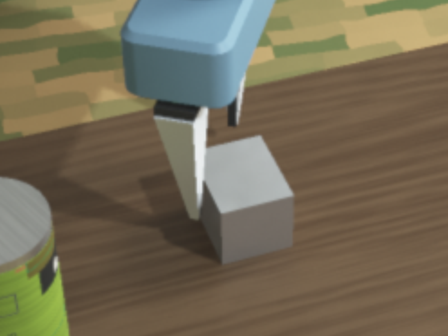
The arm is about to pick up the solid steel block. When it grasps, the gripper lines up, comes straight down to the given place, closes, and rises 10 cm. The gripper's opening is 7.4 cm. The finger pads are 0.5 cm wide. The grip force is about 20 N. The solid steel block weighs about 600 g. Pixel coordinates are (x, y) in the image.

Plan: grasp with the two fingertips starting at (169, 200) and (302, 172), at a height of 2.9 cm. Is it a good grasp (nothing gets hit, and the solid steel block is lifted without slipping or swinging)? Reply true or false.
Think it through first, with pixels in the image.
Way in: clear.
The fingers overlap it by 0.9 cm from their tips.
Width at the pads: 4.0 cm
Once gripped, the pads press on it head-on.
Weight: about 600 g
Center of mass: (241, 199), 0.1 cm horizontally from the middle of where it's gripped
The pads can hold that.
Answer: true
